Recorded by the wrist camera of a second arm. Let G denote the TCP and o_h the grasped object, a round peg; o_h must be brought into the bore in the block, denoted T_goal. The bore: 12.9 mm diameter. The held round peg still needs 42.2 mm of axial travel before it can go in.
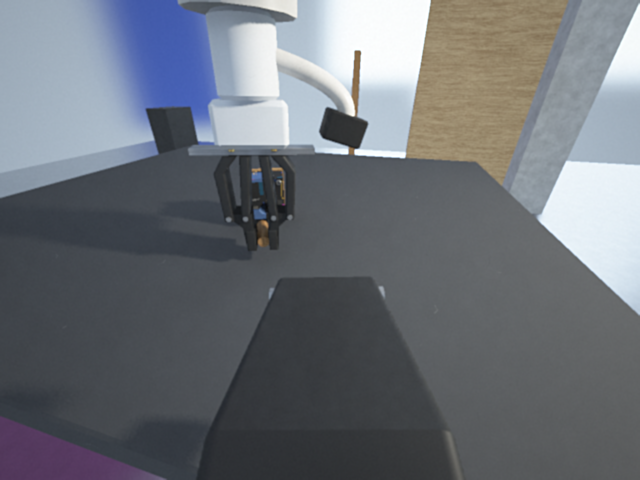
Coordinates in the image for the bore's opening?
(265, 208)
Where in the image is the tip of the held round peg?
(262, 225)
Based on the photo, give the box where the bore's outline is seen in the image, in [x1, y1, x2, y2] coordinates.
[259, 203, 270, 213]
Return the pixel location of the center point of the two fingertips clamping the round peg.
(263, 244)
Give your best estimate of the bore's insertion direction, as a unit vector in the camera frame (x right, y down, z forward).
[-0.16, -0.49, 0.85]
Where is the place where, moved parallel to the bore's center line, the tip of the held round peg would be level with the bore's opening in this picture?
(263, 210)
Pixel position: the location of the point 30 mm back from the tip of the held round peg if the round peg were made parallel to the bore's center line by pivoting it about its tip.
(261, 238)
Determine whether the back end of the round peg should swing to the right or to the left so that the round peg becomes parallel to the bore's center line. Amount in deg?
left, 3°
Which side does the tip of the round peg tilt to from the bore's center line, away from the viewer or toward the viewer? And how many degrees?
away, 1°
